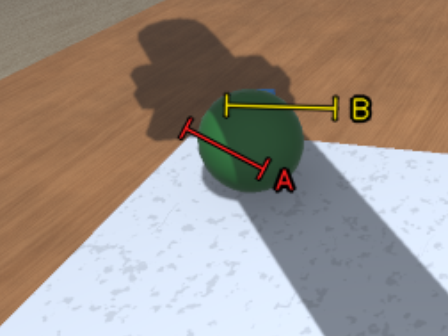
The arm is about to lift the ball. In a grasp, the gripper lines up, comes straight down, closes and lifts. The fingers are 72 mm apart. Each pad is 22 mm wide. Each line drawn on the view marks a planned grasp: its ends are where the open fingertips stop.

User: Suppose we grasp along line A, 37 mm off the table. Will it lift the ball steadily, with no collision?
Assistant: Yes.
